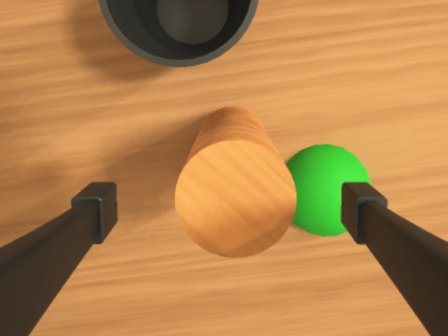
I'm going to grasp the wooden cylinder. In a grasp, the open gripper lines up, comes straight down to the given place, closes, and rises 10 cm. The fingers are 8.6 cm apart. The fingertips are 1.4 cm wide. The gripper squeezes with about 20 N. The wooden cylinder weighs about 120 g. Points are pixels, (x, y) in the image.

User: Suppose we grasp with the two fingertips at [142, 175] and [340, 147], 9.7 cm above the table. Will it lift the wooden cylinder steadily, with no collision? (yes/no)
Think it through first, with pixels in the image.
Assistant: Way in: clear.
The fingers overlap it by 2.2 cm from their tips.
Width at the pads: 4.5 cm
Once gripped, the pads press on it about 5° from head-on.
Weight: about 120 g
Center of mass: [233, 160], 0.9 cm horizontally from the middle of where it's gripped
The pads can hold that.
Answer: yes
